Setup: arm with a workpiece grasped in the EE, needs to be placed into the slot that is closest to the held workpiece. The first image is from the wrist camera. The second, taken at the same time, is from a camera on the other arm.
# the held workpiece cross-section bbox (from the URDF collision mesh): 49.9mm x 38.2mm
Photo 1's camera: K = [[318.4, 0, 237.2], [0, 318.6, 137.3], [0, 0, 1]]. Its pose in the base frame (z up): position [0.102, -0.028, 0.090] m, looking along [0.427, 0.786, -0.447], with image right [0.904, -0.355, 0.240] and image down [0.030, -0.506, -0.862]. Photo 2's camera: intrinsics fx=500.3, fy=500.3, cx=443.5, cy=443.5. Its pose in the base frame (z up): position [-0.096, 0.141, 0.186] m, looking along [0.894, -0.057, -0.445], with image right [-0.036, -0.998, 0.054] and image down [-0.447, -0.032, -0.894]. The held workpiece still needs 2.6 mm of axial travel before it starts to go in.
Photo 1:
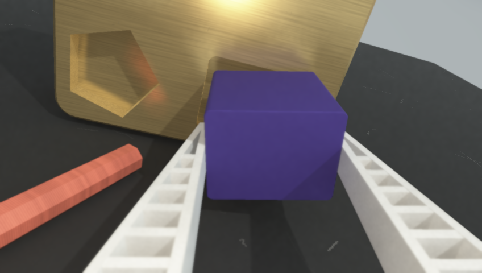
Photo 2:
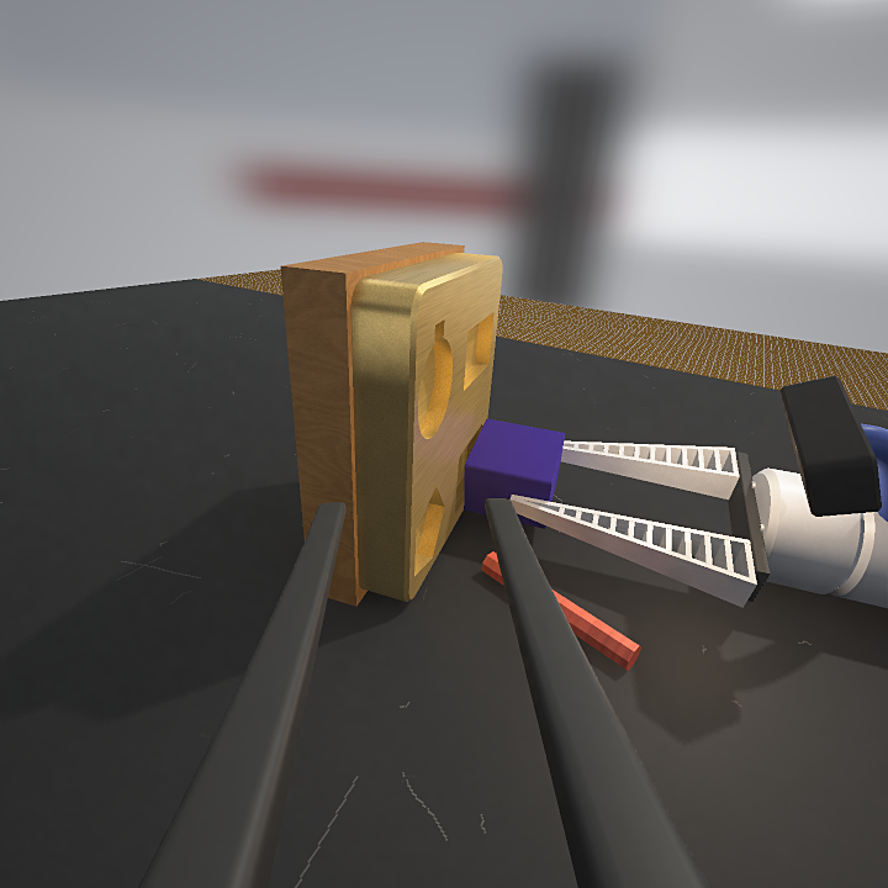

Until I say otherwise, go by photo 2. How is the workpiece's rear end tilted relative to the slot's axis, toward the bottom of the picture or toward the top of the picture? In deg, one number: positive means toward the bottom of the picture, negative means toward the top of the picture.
0
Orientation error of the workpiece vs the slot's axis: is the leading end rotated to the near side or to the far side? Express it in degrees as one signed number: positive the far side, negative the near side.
0
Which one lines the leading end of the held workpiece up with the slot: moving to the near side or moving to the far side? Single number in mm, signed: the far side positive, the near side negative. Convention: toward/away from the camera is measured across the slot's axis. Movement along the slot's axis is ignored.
-3.8
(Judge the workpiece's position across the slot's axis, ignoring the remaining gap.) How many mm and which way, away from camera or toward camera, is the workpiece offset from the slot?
3.8 mm away from the camera.
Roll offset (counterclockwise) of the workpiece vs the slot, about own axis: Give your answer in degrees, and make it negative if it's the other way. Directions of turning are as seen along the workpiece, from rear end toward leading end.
+13
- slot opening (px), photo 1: (252, 105)
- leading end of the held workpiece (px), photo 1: (262, 107)
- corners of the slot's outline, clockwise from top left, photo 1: (210, 54), (313, 80), (288, 149), (194, 129)
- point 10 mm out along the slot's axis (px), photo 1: (253, 113)
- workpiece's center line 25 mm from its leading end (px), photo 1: (266, 128)
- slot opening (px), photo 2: (469, 467)
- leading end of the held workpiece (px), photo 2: (475, 463)
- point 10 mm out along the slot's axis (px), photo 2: (484, 471)
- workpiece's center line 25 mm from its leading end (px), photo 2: (514, 471)
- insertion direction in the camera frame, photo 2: [-0.94, -0.19, 0.27]
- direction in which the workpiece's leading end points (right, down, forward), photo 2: [-0.94, -0.19, 0.27]
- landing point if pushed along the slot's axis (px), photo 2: (471, 462)
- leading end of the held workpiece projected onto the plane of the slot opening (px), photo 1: (262, 105)
